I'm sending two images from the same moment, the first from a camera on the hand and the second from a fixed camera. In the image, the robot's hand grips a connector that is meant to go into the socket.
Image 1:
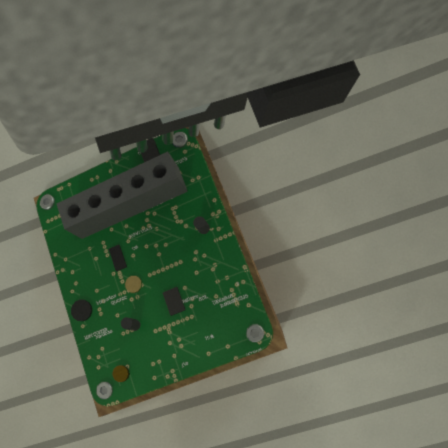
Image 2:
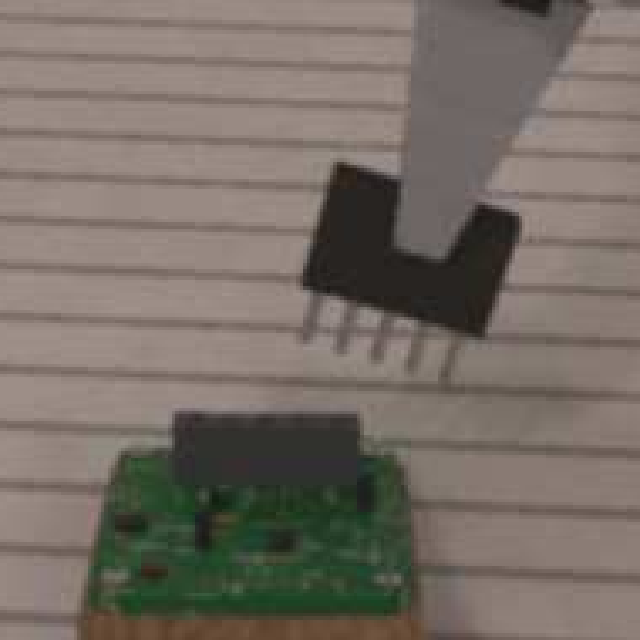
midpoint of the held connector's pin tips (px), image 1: [167, 140]
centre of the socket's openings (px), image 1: [115, 191]
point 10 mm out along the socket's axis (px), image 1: [103, 180]
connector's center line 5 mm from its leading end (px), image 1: [167, 131]
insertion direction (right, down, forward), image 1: [0.26, 0.16, 0.95]
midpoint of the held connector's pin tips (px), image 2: [374, 361]
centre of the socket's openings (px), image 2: [266, 419]
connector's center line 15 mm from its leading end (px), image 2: [394, 297]
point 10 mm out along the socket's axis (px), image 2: [266, 376]
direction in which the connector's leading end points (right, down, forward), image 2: [-0.27, 0.83, 0.48]
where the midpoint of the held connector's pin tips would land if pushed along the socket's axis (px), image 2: [373, 418]
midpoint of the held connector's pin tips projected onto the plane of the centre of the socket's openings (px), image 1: [179, 157]
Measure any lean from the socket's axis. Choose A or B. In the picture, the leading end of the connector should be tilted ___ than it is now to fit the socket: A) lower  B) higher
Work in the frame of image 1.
B
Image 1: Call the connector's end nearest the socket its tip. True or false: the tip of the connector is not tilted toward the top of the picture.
True
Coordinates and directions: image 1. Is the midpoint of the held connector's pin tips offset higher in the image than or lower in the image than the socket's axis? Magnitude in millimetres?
9 mm higher
